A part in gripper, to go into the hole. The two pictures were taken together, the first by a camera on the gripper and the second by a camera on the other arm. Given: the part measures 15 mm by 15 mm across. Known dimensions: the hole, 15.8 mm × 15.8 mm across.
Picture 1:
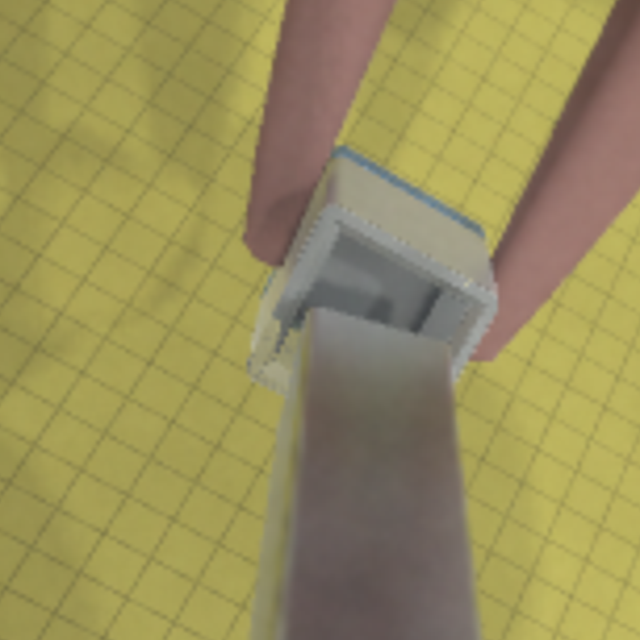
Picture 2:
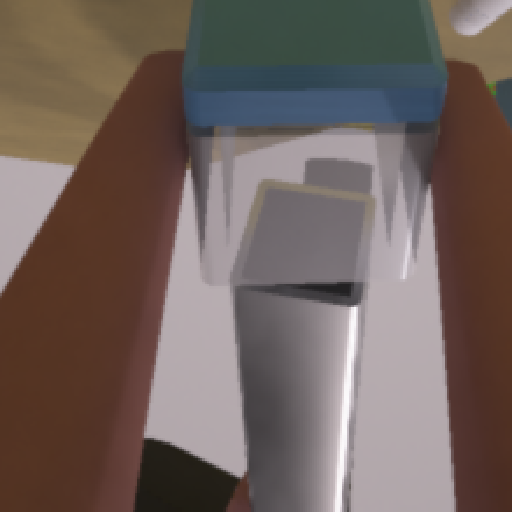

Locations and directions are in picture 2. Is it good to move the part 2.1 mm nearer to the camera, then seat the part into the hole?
No. Twist the part 13° clockwise, as seen from its tail end. Then make that move, and push it straight in.
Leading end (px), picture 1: (362, 393)
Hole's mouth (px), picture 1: (370, 337)
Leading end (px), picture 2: (306, 238)
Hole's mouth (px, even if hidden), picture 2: (306, 192)
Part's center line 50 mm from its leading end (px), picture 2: (304, 428)
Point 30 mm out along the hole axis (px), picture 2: (302, 339)
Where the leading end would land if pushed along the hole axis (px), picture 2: (308, 177)
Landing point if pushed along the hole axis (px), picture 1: (363, 355)

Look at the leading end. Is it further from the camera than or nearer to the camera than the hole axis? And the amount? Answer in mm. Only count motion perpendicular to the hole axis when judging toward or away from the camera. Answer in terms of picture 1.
Further, 2.0 mm
